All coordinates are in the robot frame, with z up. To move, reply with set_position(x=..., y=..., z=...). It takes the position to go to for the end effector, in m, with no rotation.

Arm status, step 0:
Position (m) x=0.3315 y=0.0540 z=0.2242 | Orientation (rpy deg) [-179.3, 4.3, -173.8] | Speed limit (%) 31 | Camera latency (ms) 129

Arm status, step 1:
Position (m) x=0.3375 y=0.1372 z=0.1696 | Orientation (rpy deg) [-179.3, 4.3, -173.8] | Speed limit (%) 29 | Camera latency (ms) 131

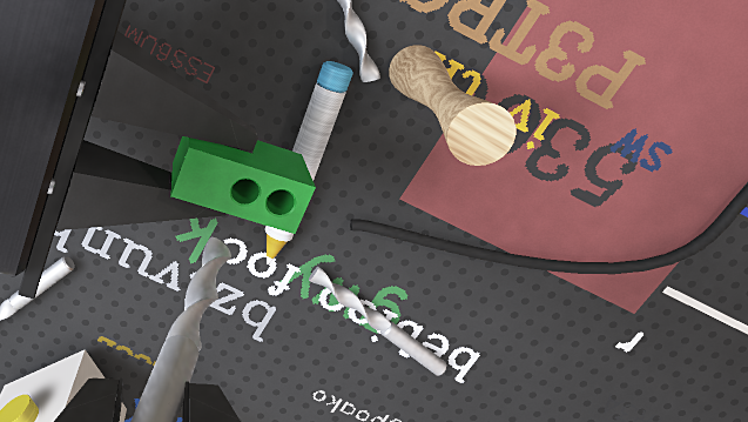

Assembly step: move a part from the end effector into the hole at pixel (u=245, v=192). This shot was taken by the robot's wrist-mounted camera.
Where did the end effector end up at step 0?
x=0.3315 y=0.0540 z=0.2242
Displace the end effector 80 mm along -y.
set_position(x=0.3375, y=0.0572, z=0.1696)
